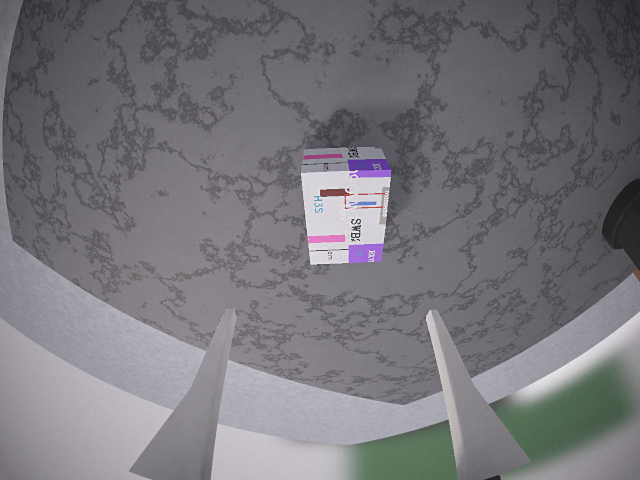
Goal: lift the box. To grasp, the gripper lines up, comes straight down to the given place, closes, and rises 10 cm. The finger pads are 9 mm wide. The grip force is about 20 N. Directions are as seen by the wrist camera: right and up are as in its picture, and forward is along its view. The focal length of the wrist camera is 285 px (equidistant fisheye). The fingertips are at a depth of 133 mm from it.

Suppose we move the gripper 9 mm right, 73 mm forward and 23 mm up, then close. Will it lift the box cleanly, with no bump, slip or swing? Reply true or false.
false
